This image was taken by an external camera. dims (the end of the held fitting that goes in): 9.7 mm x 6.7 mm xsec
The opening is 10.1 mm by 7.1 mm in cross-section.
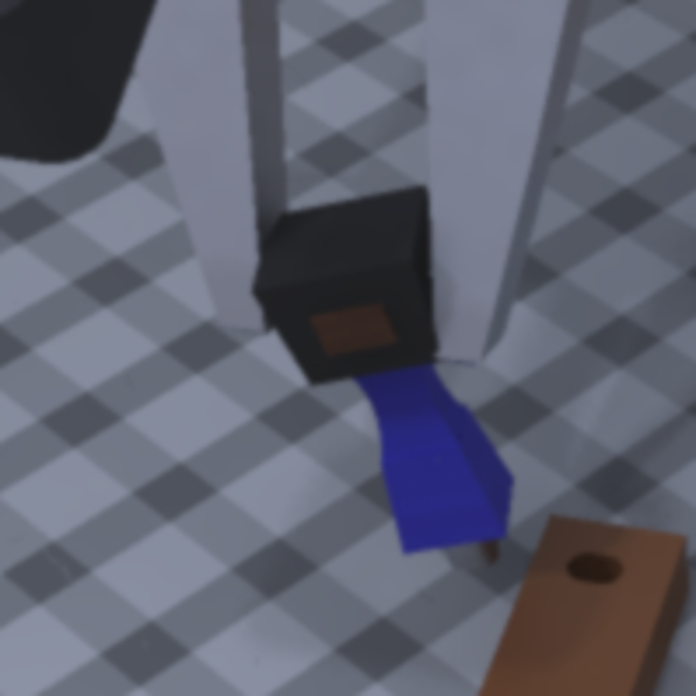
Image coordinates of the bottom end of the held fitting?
(476, 556)
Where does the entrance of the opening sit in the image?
(595, 568)
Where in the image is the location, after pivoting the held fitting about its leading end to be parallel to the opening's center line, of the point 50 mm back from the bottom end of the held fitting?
(440, 324)
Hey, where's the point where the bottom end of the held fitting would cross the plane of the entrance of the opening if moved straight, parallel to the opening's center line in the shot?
(477, 562)
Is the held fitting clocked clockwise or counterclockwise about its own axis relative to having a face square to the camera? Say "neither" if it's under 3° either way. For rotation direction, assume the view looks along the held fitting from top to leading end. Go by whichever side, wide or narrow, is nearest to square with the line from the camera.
Clockwise
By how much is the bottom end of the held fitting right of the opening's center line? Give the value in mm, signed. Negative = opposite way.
-20.1
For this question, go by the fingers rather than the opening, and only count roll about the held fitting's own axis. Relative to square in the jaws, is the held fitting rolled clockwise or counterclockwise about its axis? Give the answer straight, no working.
Counterclockwise
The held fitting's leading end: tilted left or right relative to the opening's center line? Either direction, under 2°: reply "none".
Right
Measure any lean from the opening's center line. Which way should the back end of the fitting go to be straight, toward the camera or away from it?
Toward the camera, by 5.6°.
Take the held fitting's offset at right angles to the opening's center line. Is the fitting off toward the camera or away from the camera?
away from the camera
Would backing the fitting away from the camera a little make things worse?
Yes
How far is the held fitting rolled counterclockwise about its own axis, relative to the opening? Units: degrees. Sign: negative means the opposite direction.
12.4
